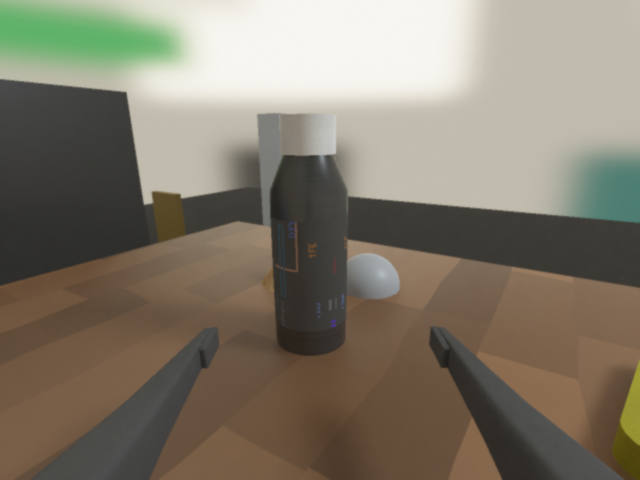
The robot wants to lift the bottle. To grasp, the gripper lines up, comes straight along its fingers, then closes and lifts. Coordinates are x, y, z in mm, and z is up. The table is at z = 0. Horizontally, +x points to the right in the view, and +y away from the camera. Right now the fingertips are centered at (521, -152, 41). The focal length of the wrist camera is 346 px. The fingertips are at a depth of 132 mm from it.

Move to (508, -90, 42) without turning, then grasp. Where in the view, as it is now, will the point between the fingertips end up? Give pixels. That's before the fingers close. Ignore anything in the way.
(299, 272)

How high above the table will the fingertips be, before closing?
42 mm

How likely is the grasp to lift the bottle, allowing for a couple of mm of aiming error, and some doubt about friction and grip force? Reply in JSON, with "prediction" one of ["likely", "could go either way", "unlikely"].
{"prediction": "likely"}

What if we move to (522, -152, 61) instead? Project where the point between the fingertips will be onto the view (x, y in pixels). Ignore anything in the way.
(327, 288)

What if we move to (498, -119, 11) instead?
(278, 353)

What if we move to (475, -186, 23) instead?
(172, 452)

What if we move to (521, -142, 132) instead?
(322, 80)

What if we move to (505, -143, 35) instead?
(285, 338)

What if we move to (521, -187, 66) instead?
(324, 324)
